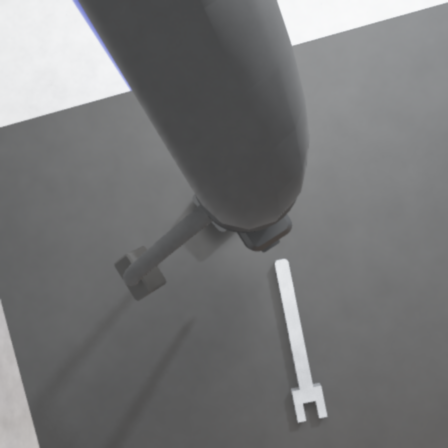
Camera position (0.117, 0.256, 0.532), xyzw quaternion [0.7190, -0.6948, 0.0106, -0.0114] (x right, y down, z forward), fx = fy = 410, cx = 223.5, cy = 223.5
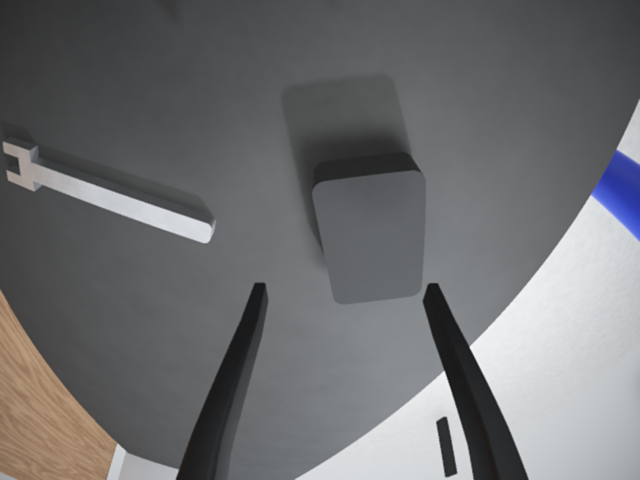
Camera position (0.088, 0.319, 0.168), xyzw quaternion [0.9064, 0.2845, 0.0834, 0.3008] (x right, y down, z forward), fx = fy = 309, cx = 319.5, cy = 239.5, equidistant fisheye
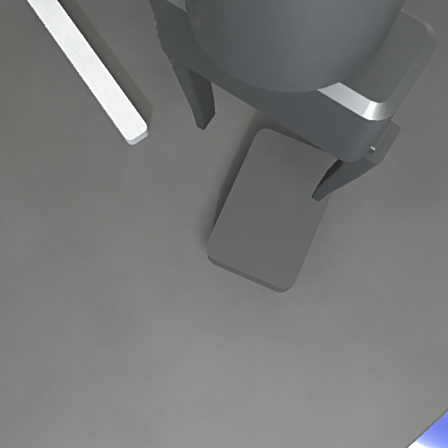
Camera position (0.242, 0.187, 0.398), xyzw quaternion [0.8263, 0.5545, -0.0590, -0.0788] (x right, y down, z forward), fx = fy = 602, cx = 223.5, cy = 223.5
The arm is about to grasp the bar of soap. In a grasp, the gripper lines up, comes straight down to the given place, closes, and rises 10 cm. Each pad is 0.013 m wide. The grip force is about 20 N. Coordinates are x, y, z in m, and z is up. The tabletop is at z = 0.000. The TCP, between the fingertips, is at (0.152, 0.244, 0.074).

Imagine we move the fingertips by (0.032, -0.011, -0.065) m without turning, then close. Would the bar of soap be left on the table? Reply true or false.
false

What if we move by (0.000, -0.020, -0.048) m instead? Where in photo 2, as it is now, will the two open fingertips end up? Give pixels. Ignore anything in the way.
(263, 253) and (382, 254)

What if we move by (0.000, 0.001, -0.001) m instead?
(268, 289) and (425, 289)

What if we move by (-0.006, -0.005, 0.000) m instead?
(250, 292) and (408, 294)

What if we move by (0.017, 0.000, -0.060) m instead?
(305, 232) and (419, 234)

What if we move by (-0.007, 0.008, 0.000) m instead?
(262, 275) and (428, 276)

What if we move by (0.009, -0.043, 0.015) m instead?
(241, 366) and (380, 369)

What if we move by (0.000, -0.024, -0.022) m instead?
(252, 287) and (383, 289)
